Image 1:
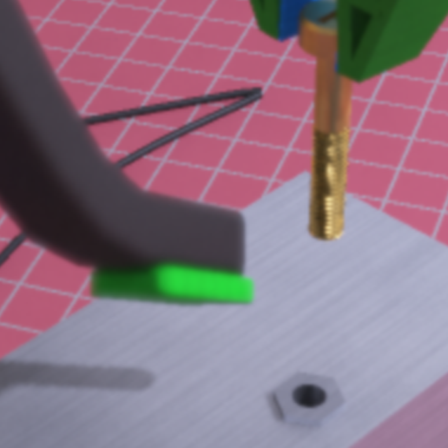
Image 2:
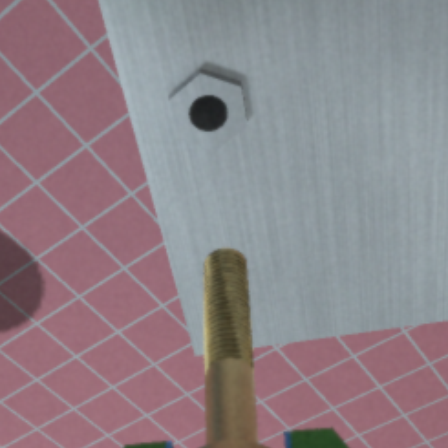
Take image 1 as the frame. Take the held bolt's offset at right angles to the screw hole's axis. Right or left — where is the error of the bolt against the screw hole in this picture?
Right
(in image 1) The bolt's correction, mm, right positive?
-1.4 mm
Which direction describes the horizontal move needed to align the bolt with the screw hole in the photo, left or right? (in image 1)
Left
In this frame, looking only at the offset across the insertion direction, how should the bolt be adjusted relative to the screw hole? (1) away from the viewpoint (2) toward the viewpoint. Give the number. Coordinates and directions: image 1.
2
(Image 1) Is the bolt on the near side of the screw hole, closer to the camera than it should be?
No
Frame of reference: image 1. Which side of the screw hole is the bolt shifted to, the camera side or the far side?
The far side, 3.7 mm.
